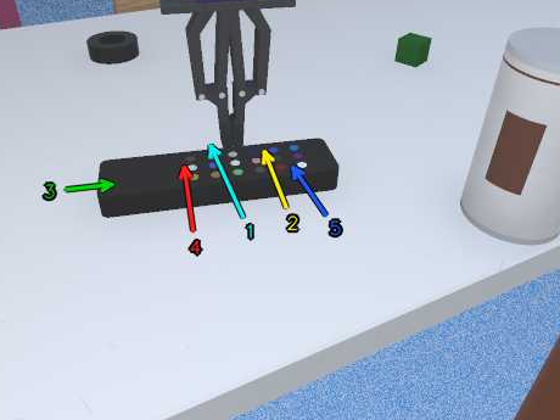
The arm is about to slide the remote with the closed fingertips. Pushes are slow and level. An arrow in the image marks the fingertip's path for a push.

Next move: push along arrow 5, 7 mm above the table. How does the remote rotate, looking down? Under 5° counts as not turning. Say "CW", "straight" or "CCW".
CCW

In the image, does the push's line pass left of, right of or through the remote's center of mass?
Right of it

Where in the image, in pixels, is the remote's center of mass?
(219, 175)

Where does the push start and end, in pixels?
From (325, 214) to (293, 167)
